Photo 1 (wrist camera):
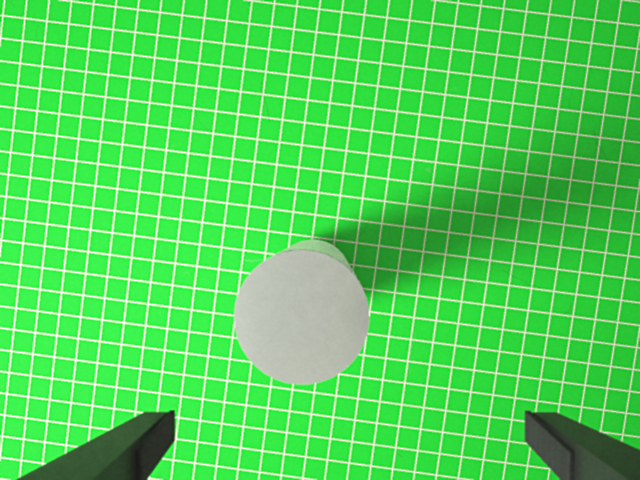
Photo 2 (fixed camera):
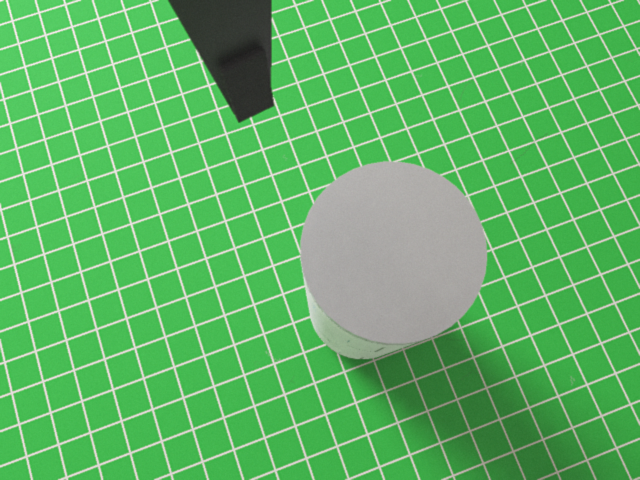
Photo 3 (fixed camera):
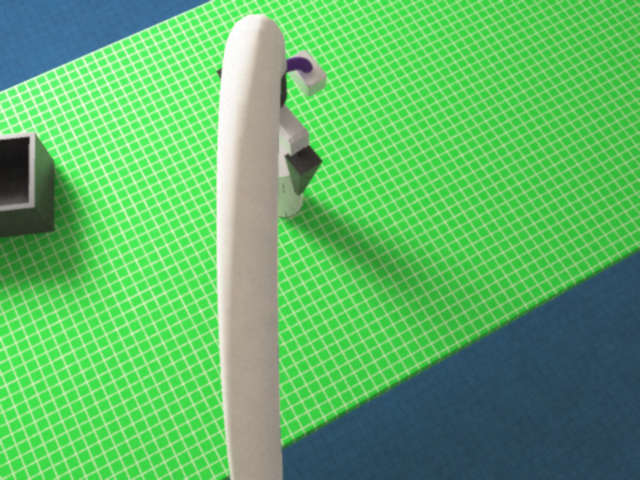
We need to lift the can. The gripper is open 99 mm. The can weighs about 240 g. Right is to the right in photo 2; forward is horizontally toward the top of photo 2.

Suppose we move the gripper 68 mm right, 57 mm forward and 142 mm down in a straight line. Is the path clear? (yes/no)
yes
